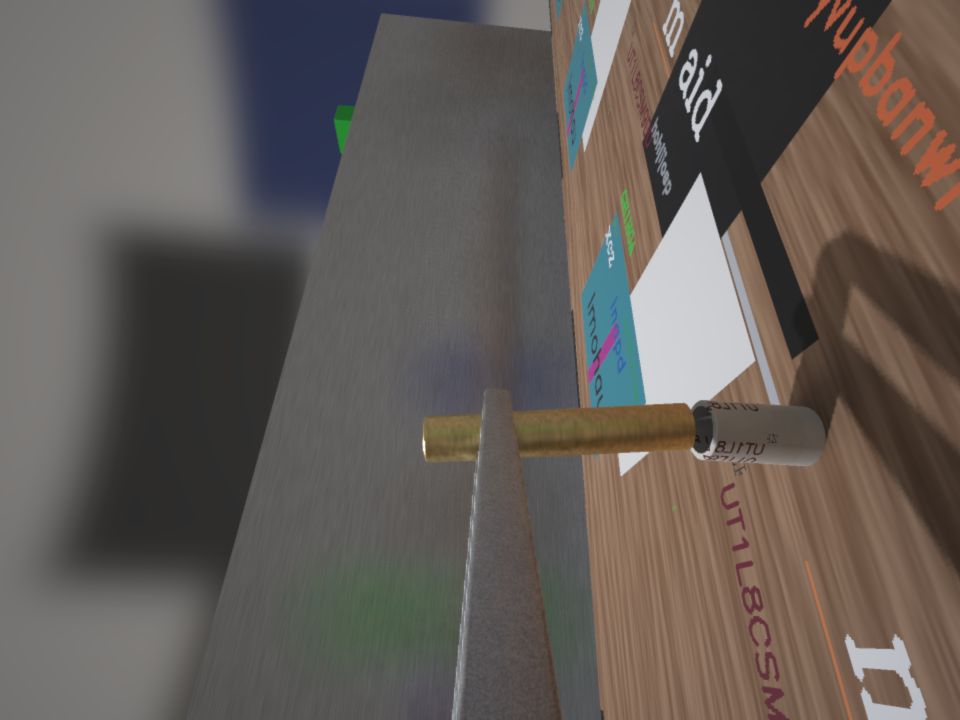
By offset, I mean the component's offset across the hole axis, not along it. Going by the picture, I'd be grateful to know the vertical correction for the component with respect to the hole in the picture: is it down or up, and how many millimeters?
Down, 1 mm
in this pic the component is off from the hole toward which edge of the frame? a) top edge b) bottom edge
a
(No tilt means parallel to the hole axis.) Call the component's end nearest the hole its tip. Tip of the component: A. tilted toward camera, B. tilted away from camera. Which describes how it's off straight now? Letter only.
A
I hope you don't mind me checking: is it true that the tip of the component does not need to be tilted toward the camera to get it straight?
Yes
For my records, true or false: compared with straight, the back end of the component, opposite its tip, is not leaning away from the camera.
False
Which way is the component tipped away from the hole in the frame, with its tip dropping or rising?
rising
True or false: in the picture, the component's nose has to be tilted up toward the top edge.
False
